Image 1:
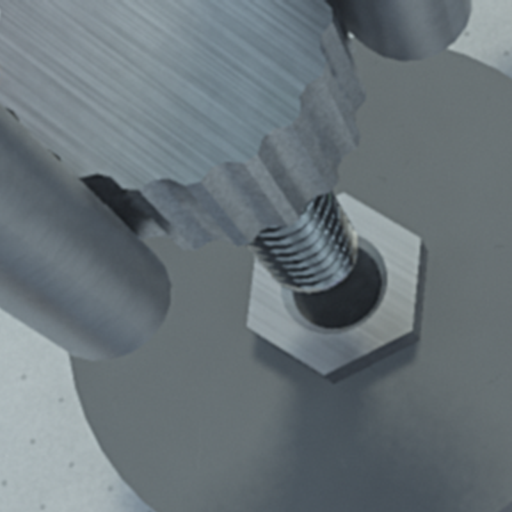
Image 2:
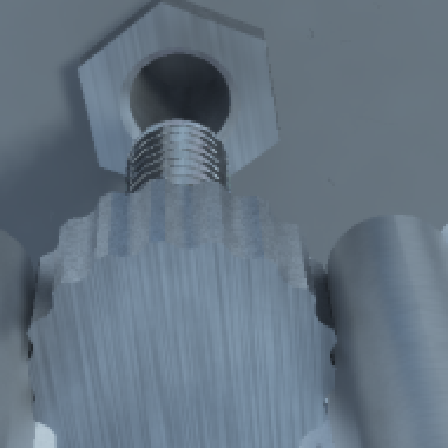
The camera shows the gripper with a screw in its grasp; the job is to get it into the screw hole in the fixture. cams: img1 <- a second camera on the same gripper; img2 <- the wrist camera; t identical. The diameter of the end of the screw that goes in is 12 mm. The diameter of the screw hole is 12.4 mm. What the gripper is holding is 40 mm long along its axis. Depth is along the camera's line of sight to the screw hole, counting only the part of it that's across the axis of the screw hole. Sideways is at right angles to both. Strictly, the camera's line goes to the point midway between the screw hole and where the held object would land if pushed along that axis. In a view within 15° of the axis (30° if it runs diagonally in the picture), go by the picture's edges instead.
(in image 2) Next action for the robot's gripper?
Tilt the screw's back end 3 deg left and 3 deg towards the camera, pivoting on its tip. Move the screw 2.1 mm towards the camera. Then guide it straight in.
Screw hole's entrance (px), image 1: x=333, y=282
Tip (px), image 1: x=311, y=250
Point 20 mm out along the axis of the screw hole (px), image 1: x=271, y=208
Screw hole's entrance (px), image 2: x=179, y=105
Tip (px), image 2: x=177, y=163
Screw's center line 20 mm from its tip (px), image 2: x=179, y=256
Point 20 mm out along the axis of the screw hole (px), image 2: x=173, y=177
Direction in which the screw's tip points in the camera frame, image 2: [-0.01, -0.56, 0.83]
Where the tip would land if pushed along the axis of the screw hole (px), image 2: x=181, y=121
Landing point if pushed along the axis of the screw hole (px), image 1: x=345, y=290
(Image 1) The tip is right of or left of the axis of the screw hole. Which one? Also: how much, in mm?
0.4 mm right
